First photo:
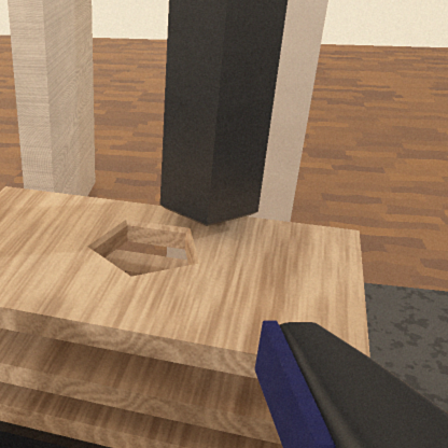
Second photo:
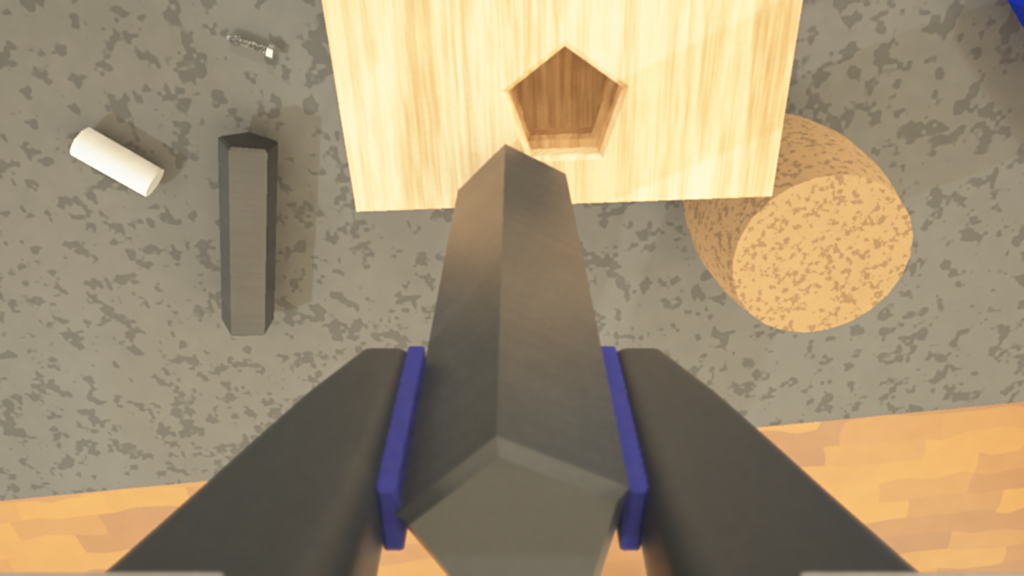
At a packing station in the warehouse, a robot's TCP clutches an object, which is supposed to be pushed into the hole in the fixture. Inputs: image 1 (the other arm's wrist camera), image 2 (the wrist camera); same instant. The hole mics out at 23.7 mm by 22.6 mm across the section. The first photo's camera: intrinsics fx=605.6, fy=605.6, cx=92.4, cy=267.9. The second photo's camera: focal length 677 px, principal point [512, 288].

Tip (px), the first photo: [208, 205]
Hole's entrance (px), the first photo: [146, 245]
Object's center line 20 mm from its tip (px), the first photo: [215, 127]
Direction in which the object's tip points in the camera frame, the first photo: [0.02, 0.85, 0.53]
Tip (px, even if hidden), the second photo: [514, 196]
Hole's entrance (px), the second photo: [565, 109]
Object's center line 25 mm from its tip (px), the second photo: [514, 247]
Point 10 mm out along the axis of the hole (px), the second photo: [568, 122]
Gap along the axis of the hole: 3.4 mm
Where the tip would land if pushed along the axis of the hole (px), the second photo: [514, 190]
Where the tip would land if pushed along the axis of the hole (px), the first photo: [207, 218]
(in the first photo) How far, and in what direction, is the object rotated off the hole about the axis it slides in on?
7 degrees counterclockwise
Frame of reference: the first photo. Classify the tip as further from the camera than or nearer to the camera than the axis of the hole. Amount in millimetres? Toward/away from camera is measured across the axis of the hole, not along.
15.4 mm further
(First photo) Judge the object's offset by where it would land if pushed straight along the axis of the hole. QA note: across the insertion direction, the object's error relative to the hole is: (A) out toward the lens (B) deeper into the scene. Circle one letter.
B
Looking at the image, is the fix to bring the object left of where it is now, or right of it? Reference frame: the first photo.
The fix is to bring it left.
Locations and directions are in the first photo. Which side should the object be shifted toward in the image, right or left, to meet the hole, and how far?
Left, 14.1 mm
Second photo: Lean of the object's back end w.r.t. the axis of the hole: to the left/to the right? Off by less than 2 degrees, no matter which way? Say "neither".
neither
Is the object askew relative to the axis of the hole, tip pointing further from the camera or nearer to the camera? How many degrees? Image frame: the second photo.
0 degrees
